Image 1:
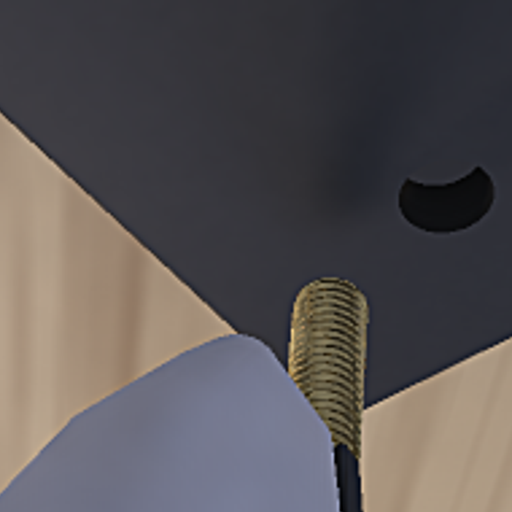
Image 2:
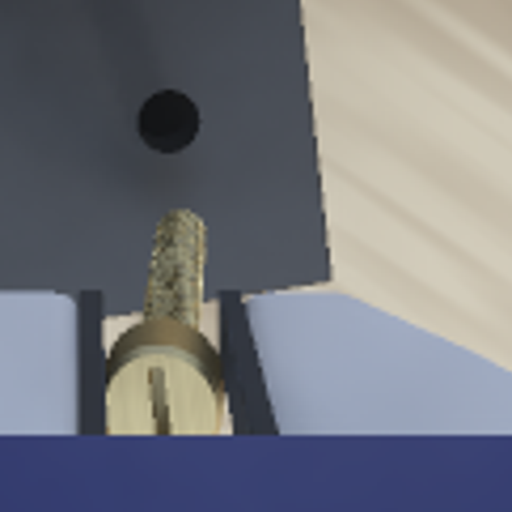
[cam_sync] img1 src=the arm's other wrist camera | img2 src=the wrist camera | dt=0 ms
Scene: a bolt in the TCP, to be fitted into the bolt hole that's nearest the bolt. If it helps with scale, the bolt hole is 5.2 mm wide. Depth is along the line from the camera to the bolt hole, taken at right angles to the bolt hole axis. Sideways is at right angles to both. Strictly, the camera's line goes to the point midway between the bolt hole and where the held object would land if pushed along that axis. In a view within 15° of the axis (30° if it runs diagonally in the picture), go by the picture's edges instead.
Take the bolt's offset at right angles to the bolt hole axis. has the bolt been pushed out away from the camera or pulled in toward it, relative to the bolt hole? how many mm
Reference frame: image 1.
pushed out away from the camera, 3.0 mm
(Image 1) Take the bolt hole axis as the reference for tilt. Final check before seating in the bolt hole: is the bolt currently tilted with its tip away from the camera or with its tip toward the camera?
It is tilted with its tip 11° away from the camera.
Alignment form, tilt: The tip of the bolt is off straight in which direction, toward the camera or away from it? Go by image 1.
The tip is off straight by 11° away from the camera.
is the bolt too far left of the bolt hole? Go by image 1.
yes
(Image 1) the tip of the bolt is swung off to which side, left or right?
right
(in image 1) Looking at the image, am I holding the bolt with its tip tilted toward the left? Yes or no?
No
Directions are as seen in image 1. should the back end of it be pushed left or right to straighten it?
right
